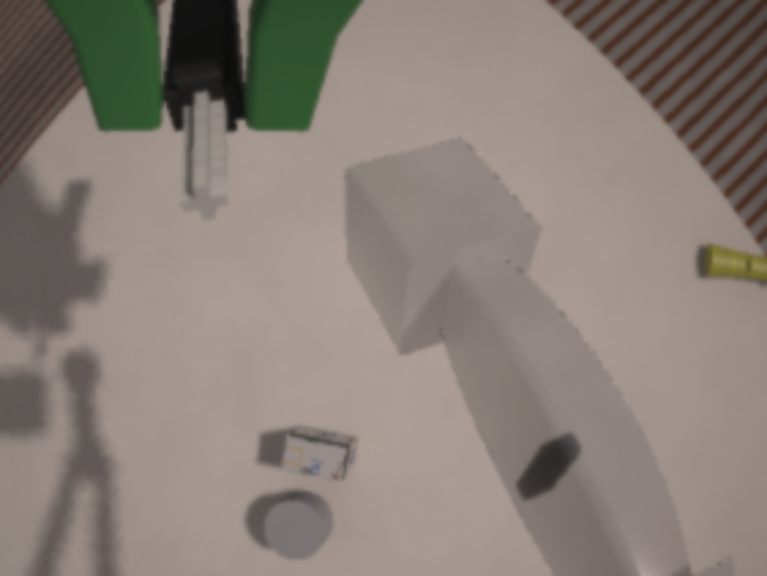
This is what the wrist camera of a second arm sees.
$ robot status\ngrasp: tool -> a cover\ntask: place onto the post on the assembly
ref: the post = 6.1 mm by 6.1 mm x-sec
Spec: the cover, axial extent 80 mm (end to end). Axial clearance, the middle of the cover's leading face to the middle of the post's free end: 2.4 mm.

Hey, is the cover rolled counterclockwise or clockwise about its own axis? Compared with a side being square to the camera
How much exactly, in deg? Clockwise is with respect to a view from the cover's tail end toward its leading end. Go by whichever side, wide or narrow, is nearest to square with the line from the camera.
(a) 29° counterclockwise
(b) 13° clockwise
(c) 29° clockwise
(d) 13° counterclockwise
c
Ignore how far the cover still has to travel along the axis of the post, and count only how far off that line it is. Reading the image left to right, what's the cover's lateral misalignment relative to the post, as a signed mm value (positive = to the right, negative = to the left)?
+25.3 mm
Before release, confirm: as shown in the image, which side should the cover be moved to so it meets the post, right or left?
Left
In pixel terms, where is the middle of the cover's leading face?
(403, 200)
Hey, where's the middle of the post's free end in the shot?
(204, 203)
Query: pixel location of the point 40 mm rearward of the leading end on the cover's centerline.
(577, 477)
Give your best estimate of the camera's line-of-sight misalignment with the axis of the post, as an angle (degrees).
43°
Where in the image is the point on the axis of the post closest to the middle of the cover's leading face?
(204, 216)
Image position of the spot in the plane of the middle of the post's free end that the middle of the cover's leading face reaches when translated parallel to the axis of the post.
(399, 188)
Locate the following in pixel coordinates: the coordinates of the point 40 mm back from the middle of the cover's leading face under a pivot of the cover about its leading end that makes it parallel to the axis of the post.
(475, 508)
